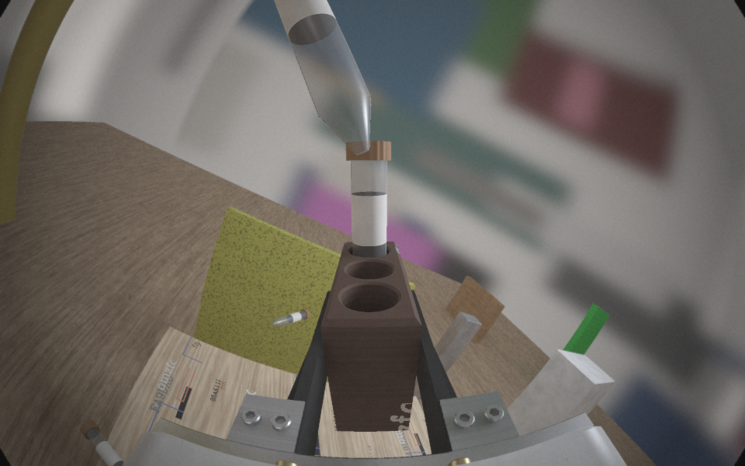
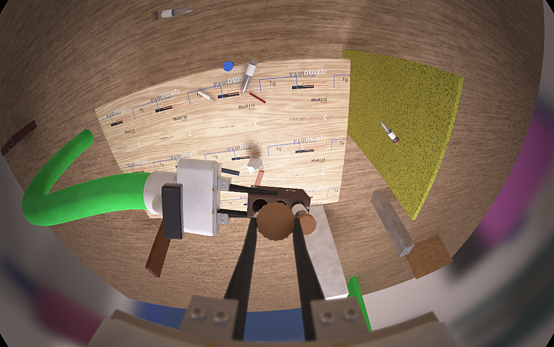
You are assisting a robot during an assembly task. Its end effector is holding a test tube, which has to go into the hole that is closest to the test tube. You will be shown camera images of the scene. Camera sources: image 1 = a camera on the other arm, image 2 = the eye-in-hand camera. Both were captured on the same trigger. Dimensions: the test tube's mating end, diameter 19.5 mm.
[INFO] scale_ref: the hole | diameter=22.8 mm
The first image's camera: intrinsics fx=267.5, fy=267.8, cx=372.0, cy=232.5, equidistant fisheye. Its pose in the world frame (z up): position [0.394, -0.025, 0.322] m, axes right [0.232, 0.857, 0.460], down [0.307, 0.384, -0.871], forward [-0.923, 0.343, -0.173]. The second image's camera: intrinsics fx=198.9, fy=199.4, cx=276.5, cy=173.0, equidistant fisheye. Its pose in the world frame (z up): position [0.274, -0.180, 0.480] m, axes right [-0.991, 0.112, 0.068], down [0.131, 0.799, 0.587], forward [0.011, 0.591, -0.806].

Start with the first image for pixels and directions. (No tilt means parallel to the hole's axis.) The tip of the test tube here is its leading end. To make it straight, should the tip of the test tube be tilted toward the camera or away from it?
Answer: The tip should be tilted 6° away from the camera.

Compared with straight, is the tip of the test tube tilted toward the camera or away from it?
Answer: The tip is tilted 6° toward the camera.

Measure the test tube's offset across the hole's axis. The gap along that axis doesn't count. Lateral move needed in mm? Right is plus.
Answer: 2 mm

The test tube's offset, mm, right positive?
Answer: -2 mm

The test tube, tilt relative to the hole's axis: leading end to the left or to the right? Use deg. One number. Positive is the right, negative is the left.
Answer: 21

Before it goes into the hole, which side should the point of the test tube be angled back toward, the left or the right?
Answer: It should be angled back toward the left.

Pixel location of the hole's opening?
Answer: (369, 295)

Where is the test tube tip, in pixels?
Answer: (362, 152)

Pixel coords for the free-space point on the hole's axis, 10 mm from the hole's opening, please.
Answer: (369, 272)

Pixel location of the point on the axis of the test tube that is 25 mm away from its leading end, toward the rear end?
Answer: (337, 89)

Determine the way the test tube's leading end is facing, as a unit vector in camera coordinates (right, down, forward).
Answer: [0.36, 0.92, 0.16]

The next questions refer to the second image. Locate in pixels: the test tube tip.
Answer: (259, 219)

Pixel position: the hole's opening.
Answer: (260, 206)

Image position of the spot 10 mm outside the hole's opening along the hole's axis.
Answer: (260, 208)

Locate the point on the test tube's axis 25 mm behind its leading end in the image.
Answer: (262, 219)

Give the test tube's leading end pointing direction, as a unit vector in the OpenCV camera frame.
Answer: [-0.18, 0.21, 0.96]

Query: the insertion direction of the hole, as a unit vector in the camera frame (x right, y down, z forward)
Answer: [-0.06, -0.14, 0.99]

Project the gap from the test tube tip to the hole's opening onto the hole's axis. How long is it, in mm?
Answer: 54 mm

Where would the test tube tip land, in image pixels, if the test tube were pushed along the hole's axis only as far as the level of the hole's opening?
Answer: (260, 205)

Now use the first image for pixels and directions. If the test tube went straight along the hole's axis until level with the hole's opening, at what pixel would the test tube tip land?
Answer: (365, 294)
